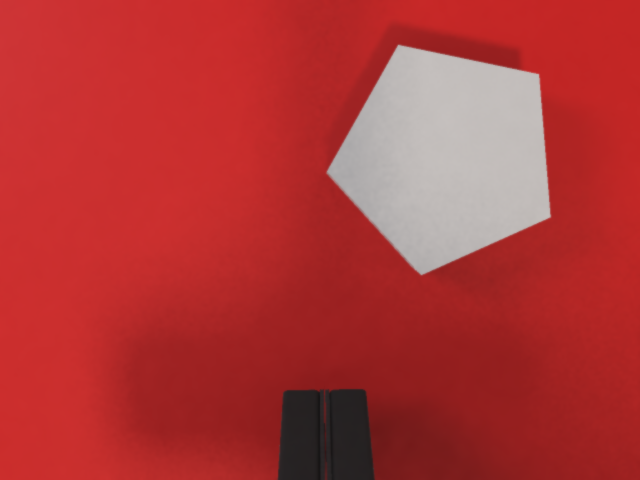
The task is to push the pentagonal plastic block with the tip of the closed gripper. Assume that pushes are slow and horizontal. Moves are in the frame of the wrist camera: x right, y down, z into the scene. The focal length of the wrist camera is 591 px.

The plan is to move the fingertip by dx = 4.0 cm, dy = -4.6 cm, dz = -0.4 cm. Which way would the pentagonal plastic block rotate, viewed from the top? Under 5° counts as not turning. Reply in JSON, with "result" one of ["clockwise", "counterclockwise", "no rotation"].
{"result": "counterclockwise"}

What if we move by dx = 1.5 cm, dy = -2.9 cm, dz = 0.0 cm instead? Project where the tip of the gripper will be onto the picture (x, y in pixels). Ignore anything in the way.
[385, 300]

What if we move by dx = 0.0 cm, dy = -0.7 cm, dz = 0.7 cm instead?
[324, 388]

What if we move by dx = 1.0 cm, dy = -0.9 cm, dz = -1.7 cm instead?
[375, 407]
